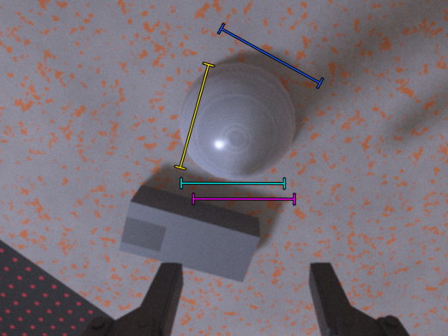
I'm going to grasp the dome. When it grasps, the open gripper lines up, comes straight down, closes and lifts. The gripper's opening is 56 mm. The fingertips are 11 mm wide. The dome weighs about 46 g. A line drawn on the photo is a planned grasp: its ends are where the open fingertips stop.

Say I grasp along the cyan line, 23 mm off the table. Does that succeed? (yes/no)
no
